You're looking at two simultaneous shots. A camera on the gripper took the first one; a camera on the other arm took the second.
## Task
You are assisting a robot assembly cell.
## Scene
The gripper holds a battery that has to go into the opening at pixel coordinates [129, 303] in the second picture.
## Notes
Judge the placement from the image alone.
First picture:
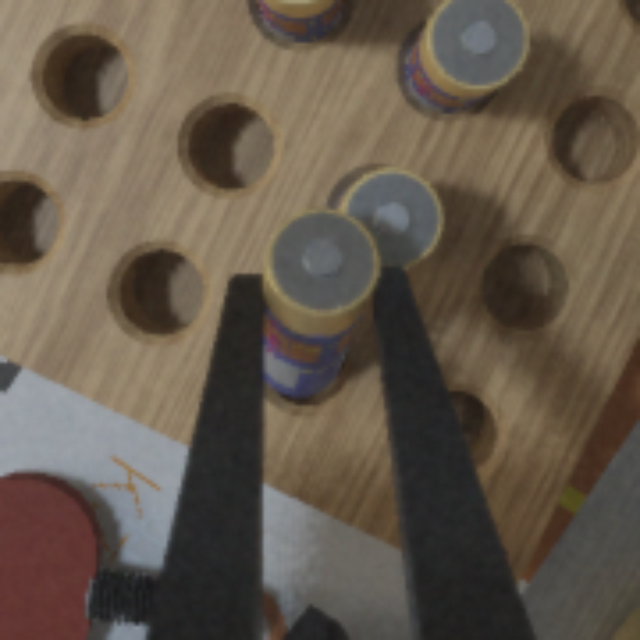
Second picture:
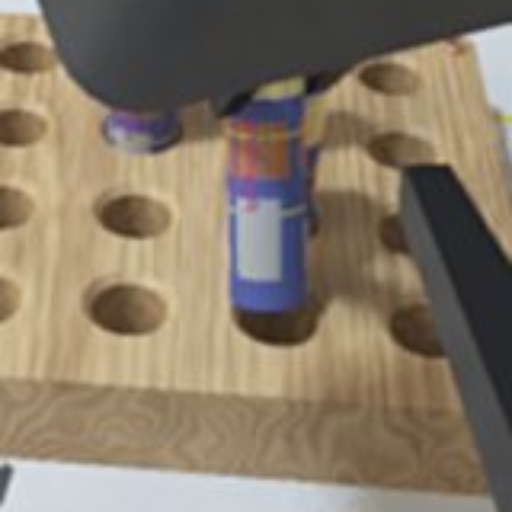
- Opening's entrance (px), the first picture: (160, 293)
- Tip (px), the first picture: (298, 354)
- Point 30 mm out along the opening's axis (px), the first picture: (131, 309)
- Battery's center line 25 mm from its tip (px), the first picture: (309, 314)
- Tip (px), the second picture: (268, 298)
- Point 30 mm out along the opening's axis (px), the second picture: (135, 175)
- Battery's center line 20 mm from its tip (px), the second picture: (266, 194)
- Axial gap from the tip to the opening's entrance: 2 mm
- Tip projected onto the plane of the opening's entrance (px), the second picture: (266, 308)
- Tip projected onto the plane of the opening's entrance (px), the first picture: (299, 352)

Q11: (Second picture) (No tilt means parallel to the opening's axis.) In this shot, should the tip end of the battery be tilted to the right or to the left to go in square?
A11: It should be tilted to the left.

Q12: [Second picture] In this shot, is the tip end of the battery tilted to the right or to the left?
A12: It's tilted to the right.

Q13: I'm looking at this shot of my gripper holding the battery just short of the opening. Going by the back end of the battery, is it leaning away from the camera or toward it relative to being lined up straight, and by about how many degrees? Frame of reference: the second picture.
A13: Away from the camera, 21°

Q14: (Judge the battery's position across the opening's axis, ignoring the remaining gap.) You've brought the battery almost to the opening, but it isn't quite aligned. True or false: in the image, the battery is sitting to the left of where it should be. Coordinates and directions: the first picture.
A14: False
